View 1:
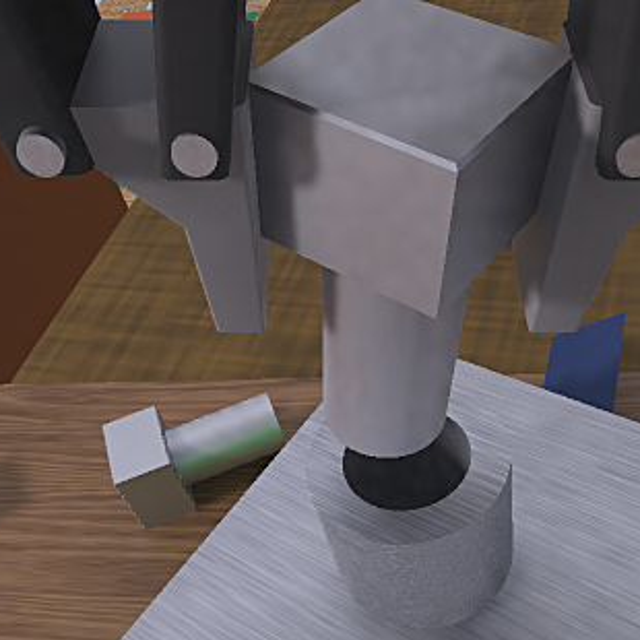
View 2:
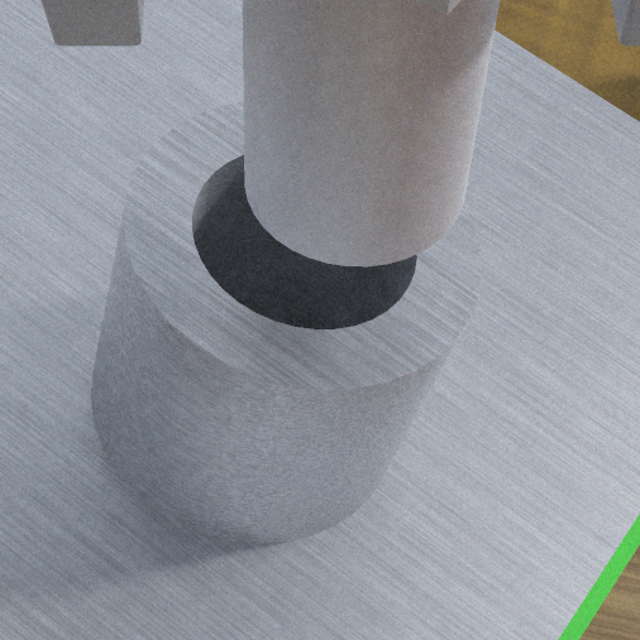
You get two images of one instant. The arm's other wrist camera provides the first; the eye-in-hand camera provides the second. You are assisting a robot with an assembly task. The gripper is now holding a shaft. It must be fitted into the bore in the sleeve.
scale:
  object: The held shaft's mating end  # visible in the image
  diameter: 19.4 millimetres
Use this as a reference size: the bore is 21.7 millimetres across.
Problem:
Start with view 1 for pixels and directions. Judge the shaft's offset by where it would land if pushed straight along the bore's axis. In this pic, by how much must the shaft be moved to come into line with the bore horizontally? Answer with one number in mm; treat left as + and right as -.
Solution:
-1.8 mm
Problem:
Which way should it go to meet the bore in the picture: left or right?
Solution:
Right
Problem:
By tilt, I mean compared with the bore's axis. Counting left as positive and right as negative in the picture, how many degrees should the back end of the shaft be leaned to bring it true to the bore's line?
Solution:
11°
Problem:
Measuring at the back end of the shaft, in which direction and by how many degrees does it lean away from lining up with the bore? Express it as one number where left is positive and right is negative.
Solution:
-11°
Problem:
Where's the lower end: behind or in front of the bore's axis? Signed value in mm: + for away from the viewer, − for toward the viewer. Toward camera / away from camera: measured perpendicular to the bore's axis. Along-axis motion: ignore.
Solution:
2.0
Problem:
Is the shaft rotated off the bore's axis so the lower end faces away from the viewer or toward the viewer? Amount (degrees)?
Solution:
1° away
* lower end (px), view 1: (384, 409)
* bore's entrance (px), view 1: (405, 456)
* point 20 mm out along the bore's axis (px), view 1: (390, 374)
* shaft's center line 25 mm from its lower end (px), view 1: (395, 284)
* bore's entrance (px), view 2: (305, 234)
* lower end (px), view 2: (355, 179)
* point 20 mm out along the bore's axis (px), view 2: (358, 85)
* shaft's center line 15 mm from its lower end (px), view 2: (365, 53)
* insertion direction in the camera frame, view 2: [-0.19, 0.56, 0.81]
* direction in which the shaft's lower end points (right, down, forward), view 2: [0.00, 0.57, 0.82]
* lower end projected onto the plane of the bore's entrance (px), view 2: (327, 252)
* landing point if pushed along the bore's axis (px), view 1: (393, 449)
